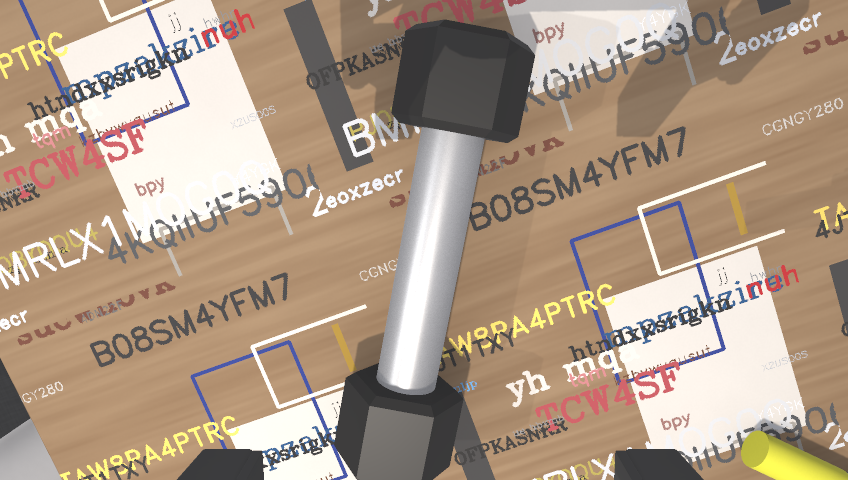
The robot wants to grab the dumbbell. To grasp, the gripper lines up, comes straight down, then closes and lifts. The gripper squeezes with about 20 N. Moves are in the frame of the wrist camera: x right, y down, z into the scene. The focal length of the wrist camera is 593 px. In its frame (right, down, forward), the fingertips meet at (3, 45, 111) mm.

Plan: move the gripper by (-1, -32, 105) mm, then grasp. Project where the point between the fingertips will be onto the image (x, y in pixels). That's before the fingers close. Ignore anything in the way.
(427, 274)

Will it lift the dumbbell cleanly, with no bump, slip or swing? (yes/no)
no

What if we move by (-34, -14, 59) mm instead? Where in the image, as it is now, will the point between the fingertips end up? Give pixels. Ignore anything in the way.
(313, 346)

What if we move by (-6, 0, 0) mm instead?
(404, 479)

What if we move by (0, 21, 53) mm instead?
(433, 477)

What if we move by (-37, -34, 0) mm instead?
(237, 296)

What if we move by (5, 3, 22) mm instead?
(456, 452)

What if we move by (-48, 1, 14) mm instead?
(206, 455)

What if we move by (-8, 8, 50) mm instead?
(404, 433)
